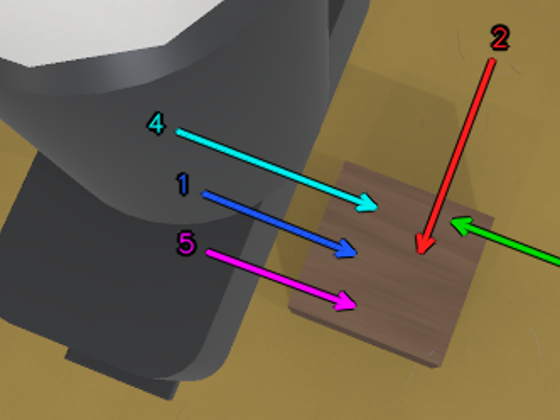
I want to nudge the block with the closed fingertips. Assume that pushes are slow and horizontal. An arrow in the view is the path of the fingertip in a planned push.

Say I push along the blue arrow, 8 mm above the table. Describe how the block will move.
It slides along with almost no turn.
